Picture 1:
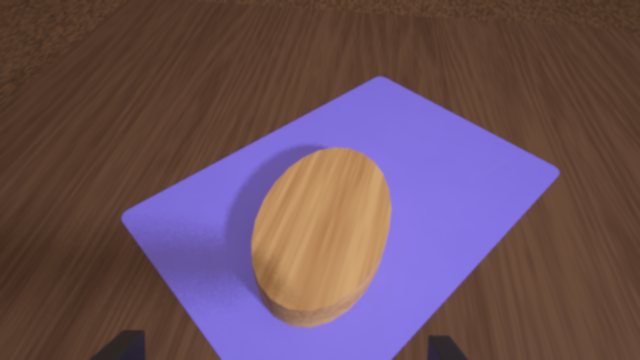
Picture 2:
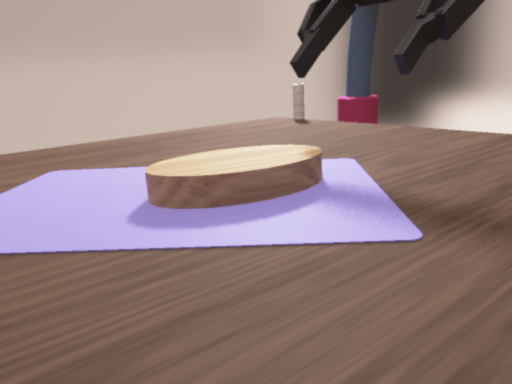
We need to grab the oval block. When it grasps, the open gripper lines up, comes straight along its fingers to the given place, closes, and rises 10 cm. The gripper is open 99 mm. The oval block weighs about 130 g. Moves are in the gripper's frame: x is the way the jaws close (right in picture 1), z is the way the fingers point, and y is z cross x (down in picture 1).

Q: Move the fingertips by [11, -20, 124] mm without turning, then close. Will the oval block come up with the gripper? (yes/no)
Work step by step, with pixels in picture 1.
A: Open fingertips: [245, 224] and [393, 227]
Their height above the table: 19 mm
Way in: clear.
The fingers overlap it by 17 mm from their tips.
Width at the pads: 89 mm
Once gripped, the pads press on it about 5° from head-on.
Weight: about 130 g
Center of mass: [324, 224]
The pads can hold that.
Answer: yes

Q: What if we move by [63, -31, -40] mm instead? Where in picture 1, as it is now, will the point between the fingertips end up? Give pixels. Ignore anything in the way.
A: [536, 339]
